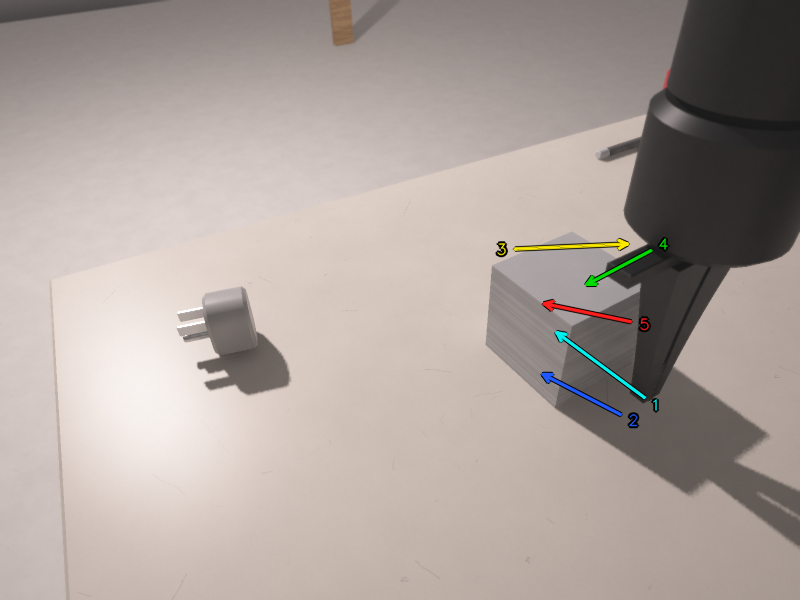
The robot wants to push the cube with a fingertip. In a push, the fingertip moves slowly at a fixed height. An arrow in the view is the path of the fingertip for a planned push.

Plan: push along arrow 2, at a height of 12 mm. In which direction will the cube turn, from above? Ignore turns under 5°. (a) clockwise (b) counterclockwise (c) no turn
a
